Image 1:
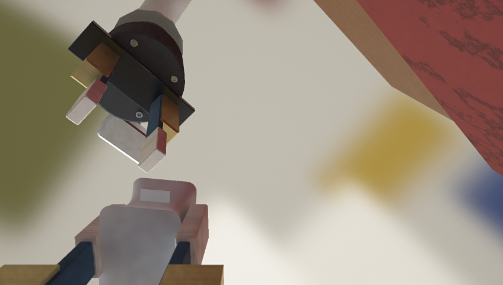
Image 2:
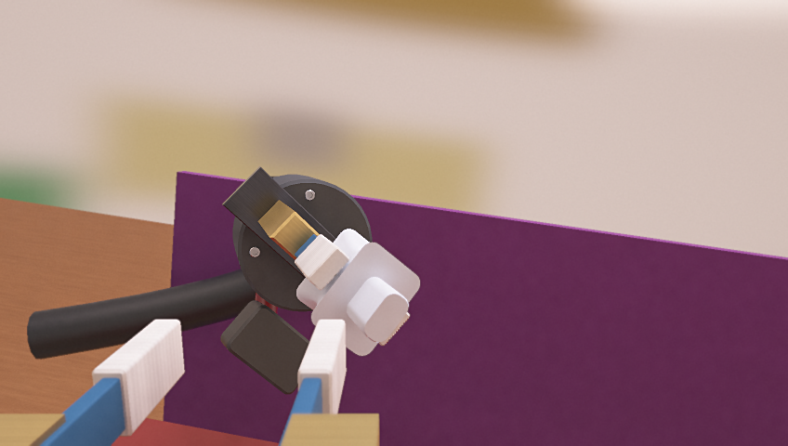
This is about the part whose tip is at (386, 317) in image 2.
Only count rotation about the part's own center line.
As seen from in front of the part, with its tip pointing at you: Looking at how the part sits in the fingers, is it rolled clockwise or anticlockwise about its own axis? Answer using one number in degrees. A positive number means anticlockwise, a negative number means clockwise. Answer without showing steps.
5
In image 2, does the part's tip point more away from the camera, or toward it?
Toward
